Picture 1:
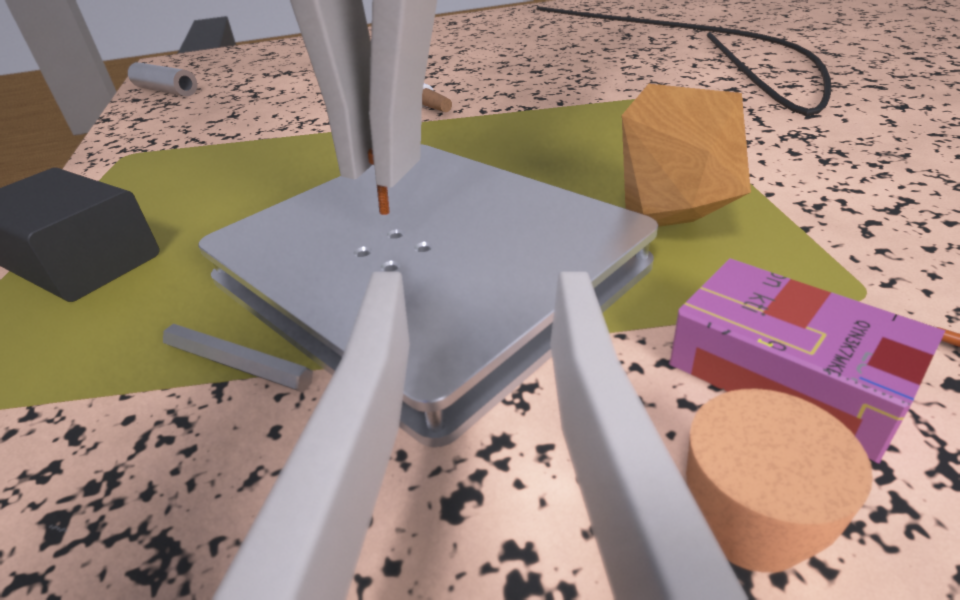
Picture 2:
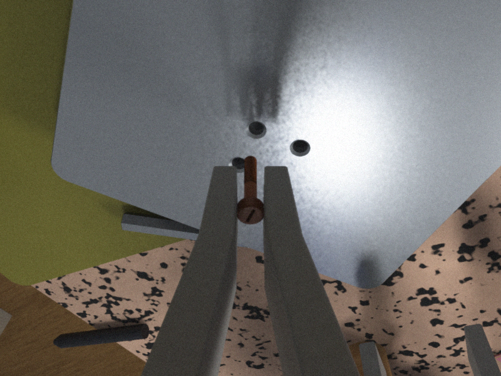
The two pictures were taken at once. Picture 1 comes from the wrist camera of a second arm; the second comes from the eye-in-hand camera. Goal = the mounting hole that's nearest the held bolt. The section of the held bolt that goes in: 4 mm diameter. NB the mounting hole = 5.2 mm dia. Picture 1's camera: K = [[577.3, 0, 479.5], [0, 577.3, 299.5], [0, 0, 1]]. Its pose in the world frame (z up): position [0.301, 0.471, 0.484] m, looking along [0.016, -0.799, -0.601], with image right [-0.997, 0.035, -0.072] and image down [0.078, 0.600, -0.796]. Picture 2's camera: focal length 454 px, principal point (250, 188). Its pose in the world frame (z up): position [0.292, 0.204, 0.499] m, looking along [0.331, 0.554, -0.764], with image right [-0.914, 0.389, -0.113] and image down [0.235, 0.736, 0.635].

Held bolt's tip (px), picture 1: (384, 212)
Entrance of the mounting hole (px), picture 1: (395, 234)
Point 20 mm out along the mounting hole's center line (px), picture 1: (387, 187)
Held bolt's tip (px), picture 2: (250, 160)
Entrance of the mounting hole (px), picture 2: (255, 130)
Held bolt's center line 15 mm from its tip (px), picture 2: (250, 191)
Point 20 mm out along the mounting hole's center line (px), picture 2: (248, 166)
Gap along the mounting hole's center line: 11.6 mm
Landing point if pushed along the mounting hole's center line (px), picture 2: (254, 140)
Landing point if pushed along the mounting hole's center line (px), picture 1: (389, 239)
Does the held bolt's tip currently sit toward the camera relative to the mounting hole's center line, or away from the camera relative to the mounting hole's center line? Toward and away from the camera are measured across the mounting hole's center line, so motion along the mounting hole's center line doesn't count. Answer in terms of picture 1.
Toward
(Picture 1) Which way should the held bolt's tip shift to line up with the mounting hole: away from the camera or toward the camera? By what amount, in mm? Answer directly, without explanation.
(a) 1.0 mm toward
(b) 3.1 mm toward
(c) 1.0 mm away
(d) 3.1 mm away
d
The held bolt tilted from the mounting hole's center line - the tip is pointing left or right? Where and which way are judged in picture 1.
Left
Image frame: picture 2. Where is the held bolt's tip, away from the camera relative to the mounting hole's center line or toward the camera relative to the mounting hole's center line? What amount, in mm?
Away, 4.1 mm
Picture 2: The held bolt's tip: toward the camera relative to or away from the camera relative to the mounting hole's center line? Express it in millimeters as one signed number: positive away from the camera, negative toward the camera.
4.1
